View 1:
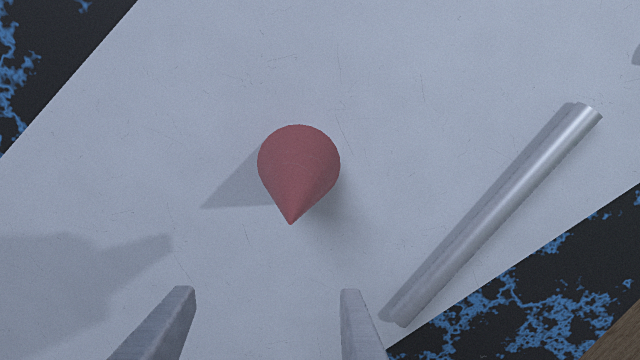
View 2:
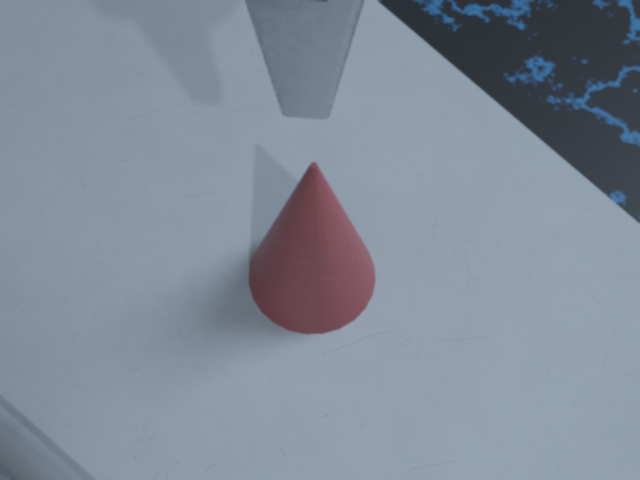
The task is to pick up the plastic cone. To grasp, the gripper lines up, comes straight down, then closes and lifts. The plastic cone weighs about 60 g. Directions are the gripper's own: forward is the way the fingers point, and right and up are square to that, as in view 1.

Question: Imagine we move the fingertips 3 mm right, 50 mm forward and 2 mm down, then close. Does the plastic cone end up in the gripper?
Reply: No.

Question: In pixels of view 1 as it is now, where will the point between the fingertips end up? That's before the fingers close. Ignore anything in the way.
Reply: [286, 232]
